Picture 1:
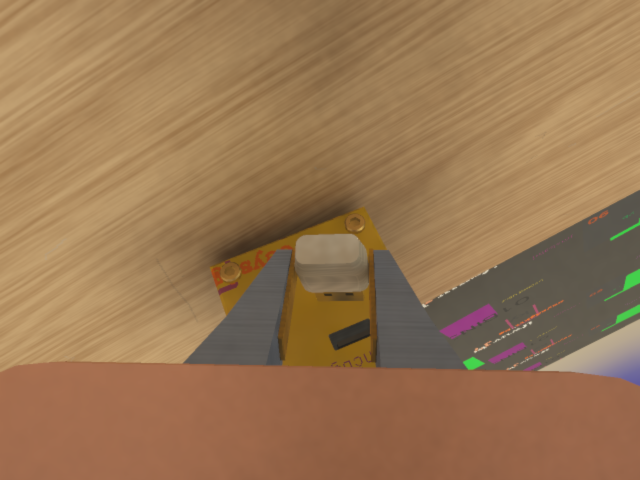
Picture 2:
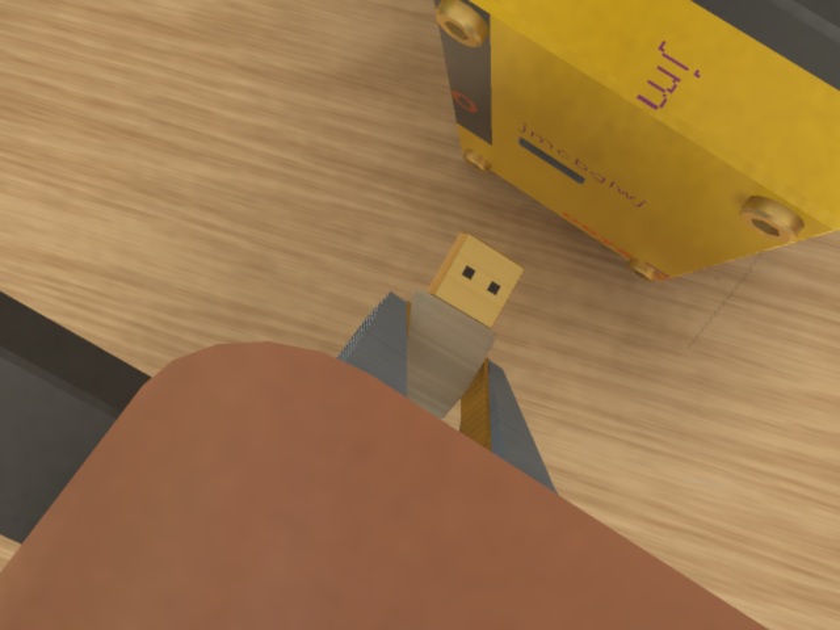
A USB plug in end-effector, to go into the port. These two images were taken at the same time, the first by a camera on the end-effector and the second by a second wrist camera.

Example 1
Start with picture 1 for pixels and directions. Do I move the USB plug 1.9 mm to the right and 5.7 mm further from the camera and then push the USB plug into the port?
Not yet. That move goes the wrong way. Tilt the USB plug's rear end 4 degrees to the right and 4 degrees further from the camera, pivoting on its tip. Twist it 24 degrees anticlockwise, as seen from its rear end. Move the USB plug 1.9 mm to the right and 5.7 mm nearer to the camera. Then slide it straight in.
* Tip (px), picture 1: [341, 292]
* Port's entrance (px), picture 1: [352, 334]
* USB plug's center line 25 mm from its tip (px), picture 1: [329, 256]
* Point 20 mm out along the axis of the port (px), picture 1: [350, 308]
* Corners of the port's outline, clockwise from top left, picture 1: [327, 334], [369, 317], [376, 333], [334, 351]
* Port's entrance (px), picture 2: [551, 160]
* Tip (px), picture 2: [493, 250]
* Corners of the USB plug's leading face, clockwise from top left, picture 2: [460, 231], [469, 232], [526, 268], [515, 266]
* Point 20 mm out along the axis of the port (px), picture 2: [480, 264]
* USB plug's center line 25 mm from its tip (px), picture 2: [420, 378]
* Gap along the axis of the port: 16.4 mm
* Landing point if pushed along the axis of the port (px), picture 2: [548, 169]
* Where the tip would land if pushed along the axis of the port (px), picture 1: [343, 315]
